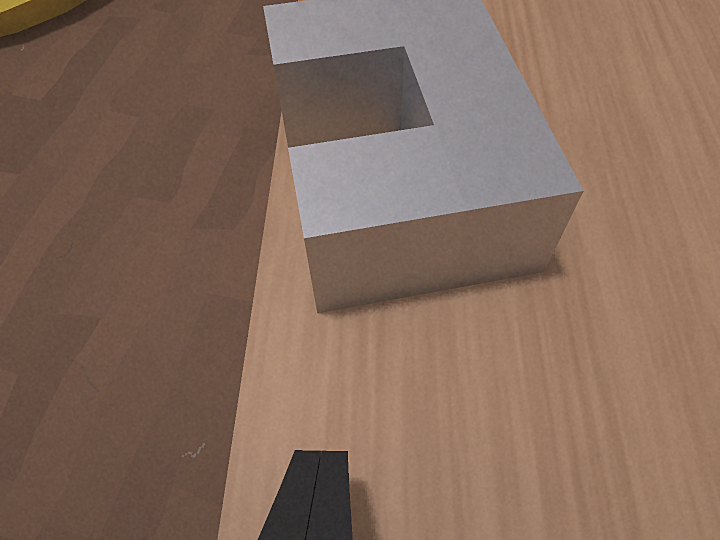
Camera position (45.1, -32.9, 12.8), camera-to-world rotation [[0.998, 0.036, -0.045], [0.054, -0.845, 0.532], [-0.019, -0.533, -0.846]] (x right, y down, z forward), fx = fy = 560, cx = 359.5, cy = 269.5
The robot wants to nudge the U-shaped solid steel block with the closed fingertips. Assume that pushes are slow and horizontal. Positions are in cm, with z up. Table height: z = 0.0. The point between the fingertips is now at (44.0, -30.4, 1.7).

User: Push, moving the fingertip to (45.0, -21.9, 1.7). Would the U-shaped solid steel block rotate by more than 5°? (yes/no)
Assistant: yes

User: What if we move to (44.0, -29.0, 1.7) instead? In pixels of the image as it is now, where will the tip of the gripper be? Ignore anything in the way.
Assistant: (328, 396)

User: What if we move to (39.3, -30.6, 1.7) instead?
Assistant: (79, 465)
